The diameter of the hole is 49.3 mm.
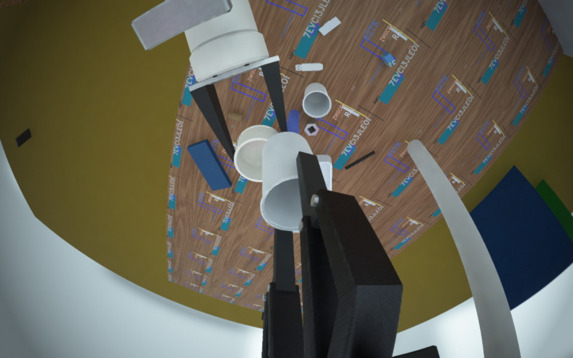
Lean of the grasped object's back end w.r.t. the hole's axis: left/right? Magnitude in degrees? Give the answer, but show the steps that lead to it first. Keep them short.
Leading end at (286, 153)
50 mm back along its center line: (293, 186)
If it were straight, that would be at (290, 186)
The difference has a component of 2.9 px right
At about 1.34 px/mm, that's 2.9 / 1.34 = 2.2 mm
Its back end leans asin(2.2 / 50) = 3° that way, so its leading end points left
So: right, 3 deg

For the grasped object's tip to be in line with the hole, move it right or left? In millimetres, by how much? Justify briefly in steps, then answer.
Leading end at (286, 153), hole at (259, 161)
Gap along the axis ≈ 21.0 mm
Pushed straight in, it lands at (285, 143)
Its miss has a component of 26.0 px right
Scale that way ≈ 0.97 px/mm
Offset = 26.0 / 0.97 = 26.8 mm
So: left, 26.8 mm

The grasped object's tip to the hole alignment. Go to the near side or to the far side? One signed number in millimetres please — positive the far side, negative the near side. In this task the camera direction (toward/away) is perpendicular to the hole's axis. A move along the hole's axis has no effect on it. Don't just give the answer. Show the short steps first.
Leading end at (286, 153), hole at (259, 161)
Gap along the axis ≈ 21.0 mm
Pushed straight in, it lands at (285, 143)
Its miss has a component of 17.4 px to the near side
Scale that way ≈ 0.85 px/mm
Offset = 17.4 / 0.85 = 20.5 mm
So: +20.5

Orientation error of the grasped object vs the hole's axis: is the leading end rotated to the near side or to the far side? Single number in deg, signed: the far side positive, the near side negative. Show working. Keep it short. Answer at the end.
If it were straight, the grasped object would be seen about 29° from end-on
It's seen about 30° from end-on
Its back end leans 30 - 29 = 1° to the far side, so its leading end points to the near side
So: -1

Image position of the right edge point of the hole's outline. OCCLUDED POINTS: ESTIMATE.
(282, 160)

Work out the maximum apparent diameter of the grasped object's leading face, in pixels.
48 px

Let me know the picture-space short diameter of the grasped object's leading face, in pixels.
41 px

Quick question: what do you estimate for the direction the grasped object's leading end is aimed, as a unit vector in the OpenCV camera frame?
[-0.11, -0.59, 0.80]

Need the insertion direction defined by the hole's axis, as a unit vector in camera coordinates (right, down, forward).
[-0.06, -0.58, 0.81]
